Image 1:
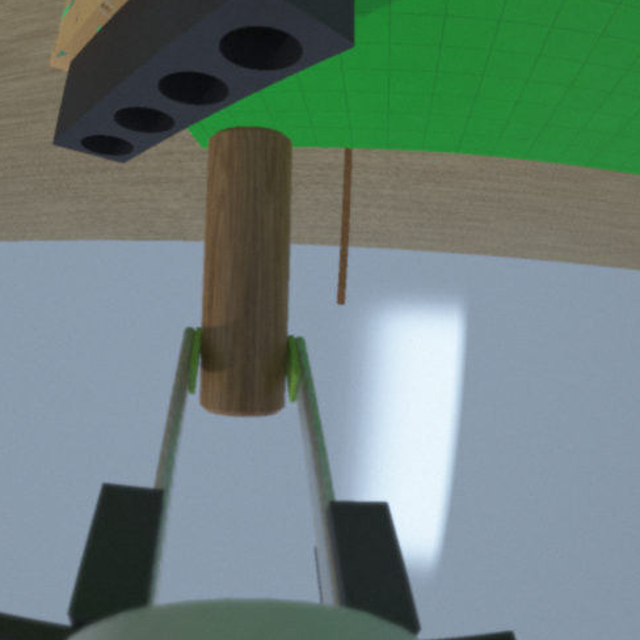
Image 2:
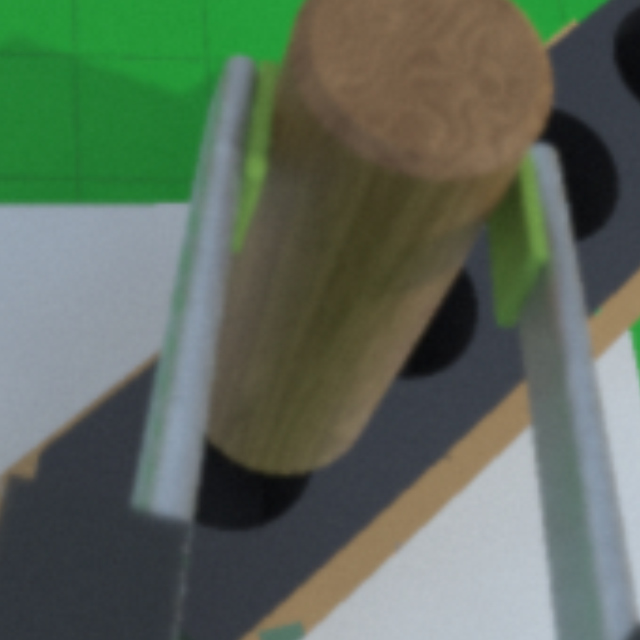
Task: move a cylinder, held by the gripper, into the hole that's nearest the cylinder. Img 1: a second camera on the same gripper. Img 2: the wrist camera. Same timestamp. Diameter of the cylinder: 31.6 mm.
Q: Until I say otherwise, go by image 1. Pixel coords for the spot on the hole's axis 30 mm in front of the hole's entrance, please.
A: (254, 113)
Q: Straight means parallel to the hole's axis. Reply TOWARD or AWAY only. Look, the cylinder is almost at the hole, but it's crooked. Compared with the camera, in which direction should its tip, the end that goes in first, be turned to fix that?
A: AWAY
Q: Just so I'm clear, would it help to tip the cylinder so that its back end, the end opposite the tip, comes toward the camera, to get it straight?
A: Yes
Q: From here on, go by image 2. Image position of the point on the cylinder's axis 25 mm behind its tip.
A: (304, 330)
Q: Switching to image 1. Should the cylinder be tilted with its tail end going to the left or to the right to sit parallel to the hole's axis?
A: left
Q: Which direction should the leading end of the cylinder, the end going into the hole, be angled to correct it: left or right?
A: right
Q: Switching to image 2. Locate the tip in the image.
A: (277, 391)
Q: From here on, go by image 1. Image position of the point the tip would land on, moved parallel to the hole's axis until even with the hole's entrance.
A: (258, 48)
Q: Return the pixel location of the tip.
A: (250, 138)
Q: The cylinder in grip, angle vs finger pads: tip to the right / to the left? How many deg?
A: 3° left
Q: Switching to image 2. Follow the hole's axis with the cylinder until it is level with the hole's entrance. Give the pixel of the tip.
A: (233, 450)
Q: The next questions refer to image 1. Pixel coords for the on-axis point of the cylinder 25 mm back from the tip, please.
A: (248, 202)
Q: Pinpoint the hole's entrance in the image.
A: (260, 49)
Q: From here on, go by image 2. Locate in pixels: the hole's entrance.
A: (230, 446)
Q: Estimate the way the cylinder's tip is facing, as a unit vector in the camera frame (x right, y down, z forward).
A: [-0.23, 0.55, 0.80]
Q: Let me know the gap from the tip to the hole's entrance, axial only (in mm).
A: 41
